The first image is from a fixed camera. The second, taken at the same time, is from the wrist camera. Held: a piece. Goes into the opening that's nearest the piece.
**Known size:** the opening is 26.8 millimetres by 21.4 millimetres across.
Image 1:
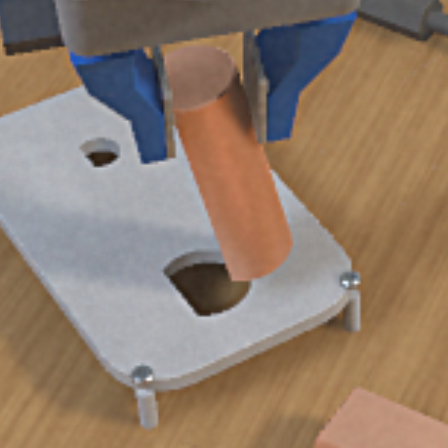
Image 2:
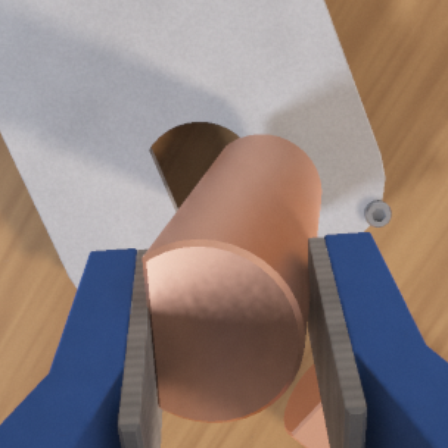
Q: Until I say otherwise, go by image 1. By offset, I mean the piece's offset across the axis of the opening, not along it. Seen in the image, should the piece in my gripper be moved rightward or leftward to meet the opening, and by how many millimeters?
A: Leftward, 13.6 mm

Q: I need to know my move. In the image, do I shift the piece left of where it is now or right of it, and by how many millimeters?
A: Left of it, 13.6 mm

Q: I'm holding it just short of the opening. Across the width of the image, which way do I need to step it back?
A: To the left.

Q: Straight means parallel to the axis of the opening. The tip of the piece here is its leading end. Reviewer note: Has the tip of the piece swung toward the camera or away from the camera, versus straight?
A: The tip has swung 2.2° away from the camera.

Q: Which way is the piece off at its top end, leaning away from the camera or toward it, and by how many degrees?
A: Toward the camera, 2.2°

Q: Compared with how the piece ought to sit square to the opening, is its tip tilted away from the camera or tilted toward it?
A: Away from the camera

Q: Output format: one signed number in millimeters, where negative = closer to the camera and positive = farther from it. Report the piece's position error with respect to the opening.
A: 0.8

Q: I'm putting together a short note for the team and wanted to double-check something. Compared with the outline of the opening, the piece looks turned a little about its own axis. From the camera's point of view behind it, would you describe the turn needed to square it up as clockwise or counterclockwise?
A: Counterclockwise

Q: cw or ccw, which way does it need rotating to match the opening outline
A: ccw

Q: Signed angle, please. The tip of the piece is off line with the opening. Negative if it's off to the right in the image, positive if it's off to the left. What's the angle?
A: -9.8°
